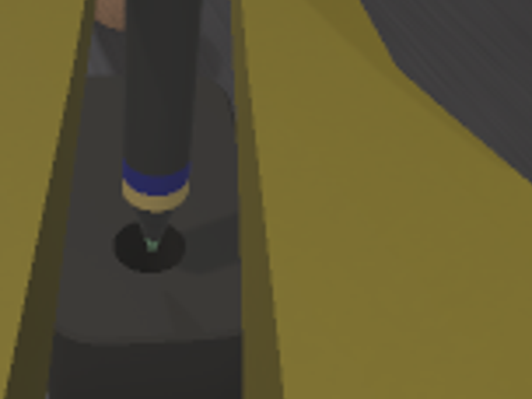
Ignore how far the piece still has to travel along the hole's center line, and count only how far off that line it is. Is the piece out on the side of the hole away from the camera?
No

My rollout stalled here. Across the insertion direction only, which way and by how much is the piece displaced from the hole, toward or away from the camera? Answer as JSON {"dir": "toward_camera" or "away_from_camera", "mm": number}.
{"dir": "toward_camera", "mm": 4.7}
